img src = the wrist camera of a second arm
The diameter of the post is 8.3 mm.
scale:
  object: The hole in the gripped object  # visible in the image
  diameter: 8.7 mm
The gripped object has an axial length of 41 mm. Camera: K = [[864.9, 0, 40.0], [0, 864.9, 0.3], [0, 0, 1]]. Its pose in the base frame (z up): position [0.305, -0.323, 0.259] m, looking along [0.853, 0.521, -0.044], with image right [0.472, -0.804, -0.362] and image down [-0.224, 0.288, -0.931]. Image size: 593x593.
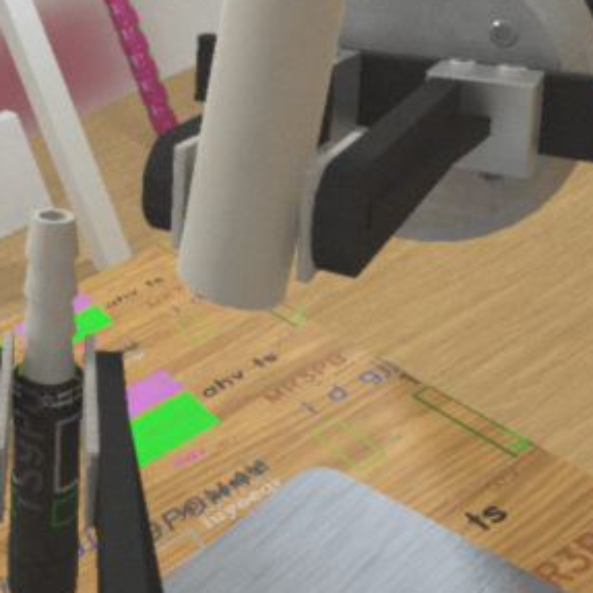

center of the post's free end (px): (53, 215)
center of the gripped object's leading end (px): (230, 282)
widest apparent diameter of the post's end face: 43 px
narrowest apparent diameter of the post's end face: 15 px
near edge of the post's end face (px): (50, 223)
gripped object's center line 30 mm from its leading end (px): (275, 42)
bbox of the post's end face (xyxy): [31, 208, 74, 223]
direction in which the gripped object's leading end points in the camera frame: [-0.13, 0.98, 0.17]
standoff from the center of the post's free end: 1.4 mm
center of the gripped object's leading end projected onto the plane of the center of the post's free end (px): (229, 294)
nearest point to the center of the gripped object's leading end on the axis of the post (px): (53, 206)
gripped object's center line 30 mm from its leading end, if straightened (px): (243, 36)

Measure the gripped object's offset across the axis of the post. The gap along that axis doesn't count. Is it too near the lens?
Yes

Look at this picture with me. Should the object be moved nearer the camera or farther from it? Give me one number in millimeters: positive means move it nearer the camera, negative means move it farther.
-22.7 mm

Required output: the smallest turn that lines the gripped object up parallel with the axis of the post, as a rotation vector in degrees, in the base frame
[-7, 0, 1]

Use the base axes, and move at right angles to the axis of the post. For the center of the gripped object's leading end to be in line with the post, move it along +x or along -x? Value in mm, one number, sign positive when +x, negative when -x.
12.3

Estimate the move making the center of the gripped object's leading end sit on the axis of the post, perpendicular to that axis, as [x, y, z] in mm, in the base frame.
[12.3, 29.1, 9.4]

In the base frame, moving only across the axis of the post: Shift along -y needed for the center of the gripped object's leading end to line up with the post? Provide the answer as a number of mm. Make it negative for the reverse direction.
-29.1

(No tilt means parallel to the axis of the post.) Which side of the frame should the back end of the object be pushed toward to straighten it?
Left

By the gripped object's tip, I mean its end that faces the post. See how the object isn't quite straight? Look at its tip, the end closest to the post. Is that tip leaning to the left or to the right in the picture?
Left
